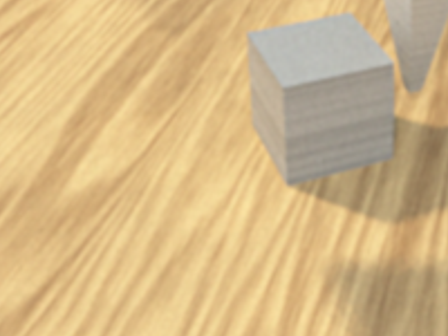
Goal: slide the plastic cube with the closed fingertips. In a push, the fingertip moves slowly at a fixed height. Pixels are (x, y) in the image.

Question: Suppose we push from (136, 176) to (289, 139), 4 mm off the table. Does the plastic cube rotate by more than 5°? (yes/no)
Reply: no
